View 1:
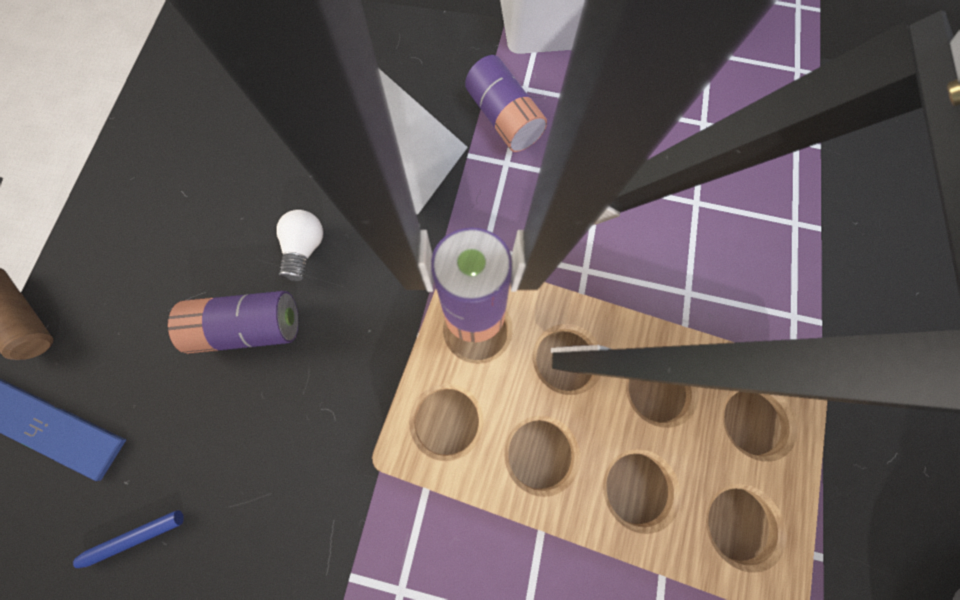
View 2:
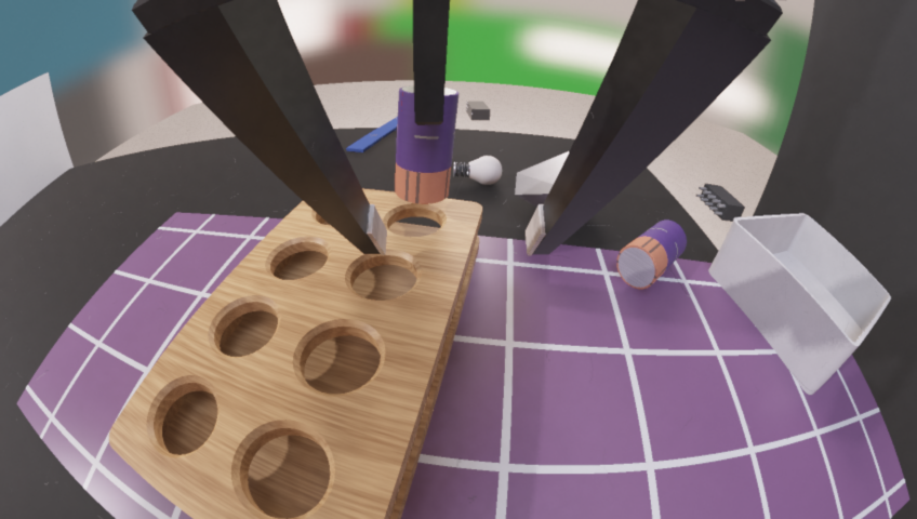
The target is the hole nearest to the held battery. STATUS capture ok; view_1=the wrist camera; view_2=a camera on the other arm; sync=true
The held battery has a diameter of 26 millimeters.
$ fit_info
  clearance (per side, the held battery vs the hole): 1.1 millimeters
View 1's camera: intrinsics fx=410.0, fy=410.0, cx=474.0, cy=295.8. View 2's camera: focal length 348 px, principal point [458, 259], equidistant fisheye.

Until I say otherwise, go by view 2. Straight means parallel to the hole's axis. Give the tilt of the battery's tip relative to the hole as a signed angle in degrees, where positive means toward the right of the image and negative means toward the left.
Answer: -4°

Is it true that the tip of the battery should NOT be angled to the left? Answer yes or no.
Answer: yes

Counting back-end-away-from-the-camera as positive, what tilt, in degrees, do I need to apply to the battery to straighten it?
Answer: -2 degrees

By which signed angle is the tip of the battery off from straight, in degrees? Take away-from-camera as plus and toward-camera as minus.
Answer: -2°

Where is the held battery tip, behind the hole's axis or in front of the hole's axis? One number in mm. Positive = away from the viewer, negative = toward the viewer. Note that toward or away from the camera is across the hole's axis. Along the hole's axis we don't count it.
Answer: 2

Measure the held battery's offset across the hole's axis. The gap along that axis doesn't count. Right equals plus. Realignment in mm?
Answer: -4 mm

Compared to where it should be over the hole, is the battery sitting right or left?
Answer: right
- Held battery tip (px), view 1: [474, 312]
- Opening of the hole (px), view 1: [477, 328]
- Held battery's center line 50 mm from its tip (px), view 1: [471, 263]
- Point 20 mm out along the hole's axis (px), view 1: [478, 318]
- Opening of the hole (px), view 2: [414, 218]
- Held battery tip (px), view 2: [421, 192]
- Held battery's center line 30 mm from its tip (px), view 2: [425, 133]
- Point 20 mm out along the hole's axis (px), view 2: [413, 183]
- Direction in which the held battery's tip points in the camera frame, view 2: [-0.10, 0.80, 0.59]
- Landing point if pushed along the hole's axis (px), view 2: [422, 217]
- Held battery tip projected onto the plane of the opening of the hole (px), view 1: [474, 320]

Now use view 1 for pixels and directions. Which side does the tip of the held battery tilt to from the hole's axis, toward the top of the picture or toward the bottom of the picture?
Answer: Down

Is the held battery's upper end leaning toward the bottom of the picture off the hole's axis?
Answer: No
